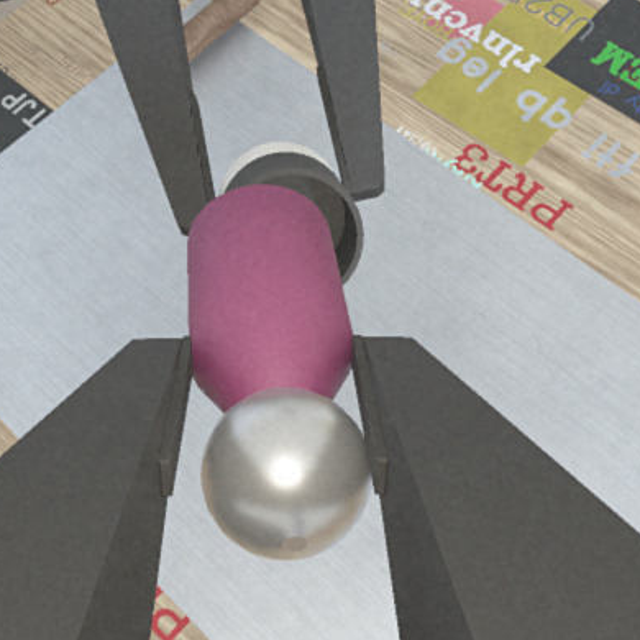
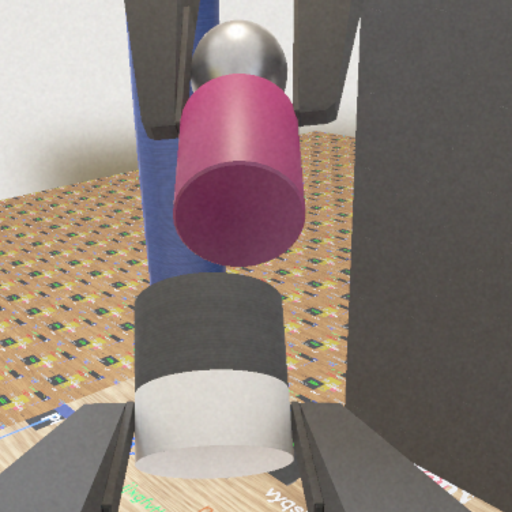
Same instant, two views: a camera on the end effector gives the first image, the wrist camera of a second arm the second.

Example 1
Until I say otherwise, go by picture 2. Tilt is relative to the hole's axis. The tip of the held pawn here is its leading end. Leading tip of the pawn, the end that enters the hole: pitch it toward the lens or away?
Away

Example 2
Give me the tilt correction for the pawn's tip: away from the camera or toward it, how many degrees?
Away from the camera, 20°

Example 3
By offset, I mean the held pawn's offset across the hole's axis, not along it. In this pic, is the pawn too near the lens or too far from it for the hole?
Too near

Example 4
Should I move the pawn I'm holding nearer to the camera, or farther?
I should move it farther.

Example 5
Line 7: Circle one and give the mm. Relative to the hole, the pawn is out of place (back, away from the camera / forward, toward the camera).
Forward, toward the camera, 5 mm

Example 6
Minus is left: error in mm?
7 mm

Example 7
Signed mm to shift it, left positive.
7 mm

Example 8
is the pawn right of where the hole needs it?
yes

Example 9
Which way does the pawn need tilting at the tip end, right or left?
Right
